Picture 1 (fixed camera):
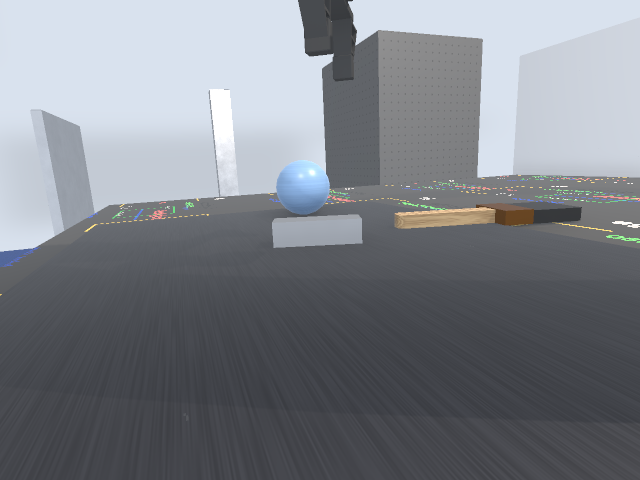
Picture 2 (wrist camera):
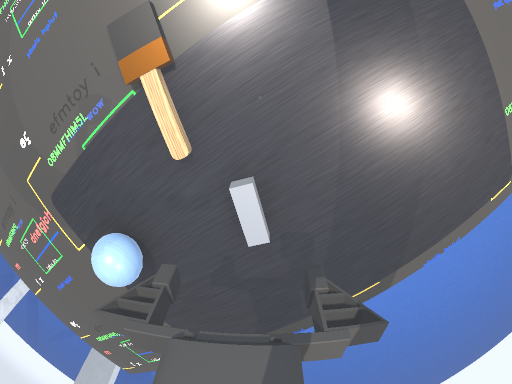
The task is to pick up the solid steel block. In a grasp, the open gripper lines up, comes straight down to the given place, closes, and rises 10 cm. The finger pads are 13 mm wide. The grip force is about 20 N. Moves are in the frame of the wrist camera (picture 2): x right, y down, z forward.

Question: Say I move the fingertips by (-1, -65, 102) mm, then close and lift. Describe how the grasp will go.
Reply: A finger catches its edge, and pushes it aside.

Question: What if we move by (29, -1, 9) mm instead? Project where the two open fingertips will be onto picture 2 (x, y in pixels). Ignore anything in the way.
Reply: (230, 270) and (346, 268)

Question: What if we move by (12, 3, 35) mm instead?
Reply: (211, 264) and (311, 265)

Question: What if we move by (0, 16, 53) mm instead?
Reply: (200, 272) and (290, 275)

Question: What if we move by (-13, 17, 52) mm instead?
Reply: (184, 272) and (274, 276)

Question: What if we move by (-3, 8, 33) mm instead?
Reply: (190, 270) and (290, 273)

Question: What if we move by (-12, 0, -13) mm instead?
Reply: (152, 280) and (286, 287)

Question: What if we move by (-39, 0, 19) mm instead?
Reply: (136, 261) and (237, 269)

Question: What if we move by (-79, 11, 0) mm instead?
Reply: (79, 276) and (169, 292)
